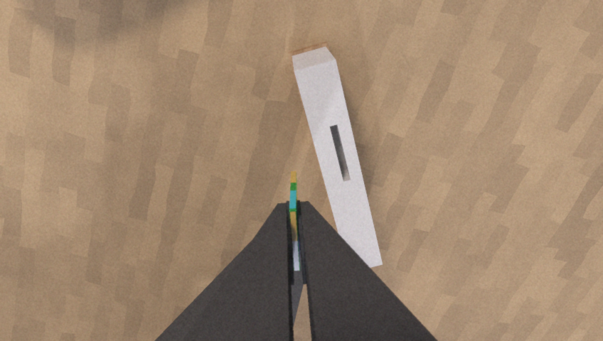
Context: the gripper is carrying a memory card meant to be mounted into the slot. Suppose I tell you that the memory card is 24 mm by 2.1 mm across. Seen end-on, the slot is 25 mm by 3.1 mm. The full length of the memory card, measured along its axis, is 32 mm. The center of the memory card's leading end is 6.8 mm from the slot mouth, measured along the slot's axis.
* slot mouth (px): (340, 153)
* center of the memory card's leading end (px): (295, 198)
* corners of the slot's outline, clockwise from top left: (329, 126), (337, 124), (350, 179), (343, 181)
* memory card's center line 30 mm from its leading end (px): (294, 238)
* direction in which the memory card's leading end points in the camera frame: [-0.01, -0.39, 0.92]
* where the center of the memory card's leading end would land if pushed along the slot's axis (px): (294, 190)
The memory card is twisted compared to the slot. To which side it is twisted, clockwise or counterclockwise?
Clockwise
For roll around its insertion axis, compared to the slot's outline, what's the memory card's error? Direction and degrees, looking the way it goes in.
Clockwise 12°
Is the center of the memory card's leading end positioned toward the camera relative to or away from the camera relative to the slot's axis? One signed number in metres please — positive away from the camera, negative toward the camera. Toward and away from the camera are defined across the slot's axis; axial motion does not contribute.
0.0125
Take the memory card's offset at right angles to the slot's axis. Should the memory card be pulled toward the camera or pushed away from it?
pulled
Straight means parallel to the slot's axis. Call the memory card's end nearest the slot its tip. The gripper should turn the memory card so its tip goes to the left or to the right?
So the tip goes to the left.
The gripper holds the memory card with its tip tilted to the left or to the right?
The tip is tilted to the right.
